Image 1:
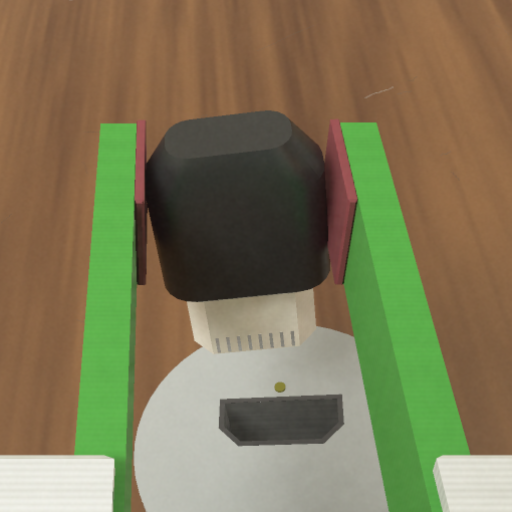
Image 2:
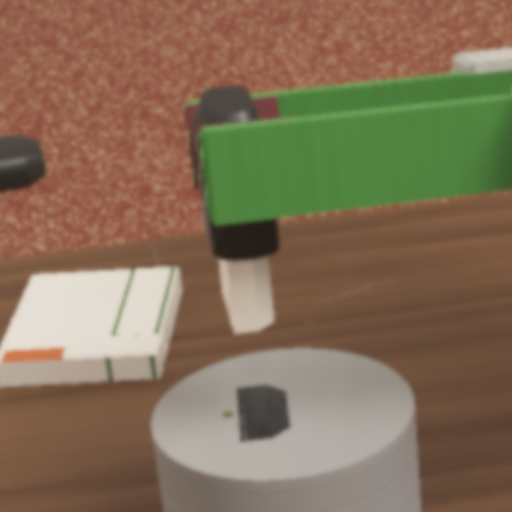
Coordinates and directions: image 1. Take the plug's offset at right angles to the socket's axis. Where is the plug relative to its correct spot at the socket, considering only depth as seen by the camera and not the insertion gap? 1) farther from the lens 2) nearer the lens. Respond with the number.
1
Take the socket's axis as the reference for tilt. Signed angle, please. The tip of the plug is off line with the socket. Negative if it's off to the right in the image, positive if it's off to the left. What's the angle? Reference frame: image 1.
2°
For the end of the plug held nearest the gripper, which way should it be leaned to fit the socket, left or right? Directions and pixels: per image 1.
left
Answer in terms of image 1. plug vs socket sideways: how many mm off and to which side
1.5 mm, left
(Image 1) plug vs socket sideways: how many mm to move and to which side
1.5 mm, right
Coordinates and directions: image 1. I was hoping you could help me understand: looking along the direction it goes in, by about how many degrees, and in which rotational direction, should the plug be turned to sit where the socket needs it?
5° clockwise
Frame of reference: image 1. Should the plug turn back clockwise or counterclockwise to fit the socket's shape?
clockwise
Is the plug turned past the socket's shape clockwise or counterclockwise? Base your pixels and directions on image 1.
counterclockwise
